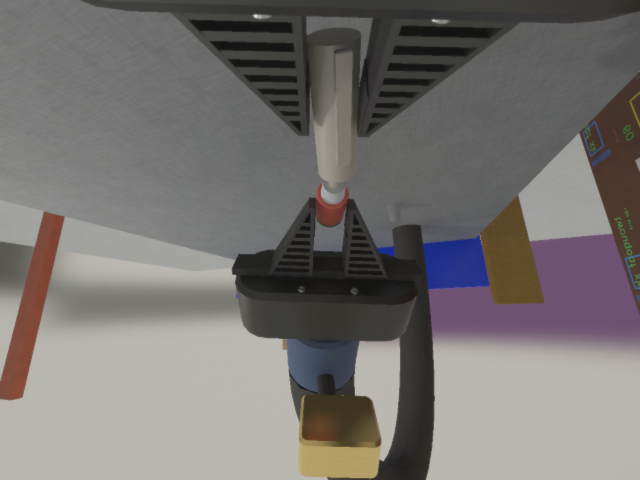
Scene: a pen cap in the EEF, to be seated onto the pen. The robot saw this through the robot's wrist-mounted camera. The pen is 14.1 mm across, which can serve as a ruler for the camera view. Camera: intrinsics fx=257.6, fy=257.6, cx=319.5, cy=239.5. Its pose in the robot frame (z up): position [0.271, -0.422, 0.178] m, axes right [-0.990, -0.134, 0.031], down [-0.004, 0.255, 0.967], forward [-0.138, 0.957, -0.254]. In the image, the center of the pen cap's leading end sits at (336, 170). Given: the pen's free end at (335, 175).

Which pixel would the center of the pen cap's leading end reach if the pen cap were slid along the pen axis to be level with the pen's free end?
(335, 180)
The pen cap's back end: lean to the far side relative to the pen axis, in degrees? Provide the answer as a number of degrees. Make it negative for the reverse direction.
19
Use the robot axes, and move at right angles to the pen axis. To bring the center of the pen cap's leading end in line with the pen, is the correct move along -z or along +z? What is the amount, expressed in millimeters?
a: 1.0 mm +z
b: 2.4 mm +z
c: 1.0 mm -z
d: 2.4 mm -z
d
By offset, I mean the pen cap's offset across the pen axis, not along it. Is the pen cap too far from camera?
No
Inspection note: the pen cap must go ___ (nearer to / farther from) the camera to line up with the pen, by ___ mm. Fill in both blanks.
Farther from, 2.3 mm
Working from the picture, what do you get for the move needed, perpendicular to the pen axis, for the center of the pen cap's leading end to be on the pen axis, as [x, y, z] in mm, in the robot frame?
[-0.1, 0.1, -2.4]
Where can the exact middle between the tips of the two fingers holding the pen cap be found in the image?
(333, 119)
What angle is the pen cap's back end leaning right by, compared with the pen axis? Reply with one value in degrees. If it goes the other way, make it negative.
-9
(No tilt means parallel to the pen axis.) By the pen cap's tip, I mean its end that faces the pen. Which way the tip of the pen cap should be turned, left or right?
It should be turned to the left.
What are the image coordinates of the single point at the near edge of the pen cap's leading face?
(333, 183)
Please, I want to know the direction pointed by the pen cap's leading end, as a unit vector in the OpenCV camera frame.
[0.07, 0.60, 0.79]
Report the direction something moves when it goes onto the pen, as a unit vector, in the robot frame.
[-0.11, 0.99, 0.03]
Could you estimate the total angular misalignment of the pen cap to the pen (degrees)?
21°
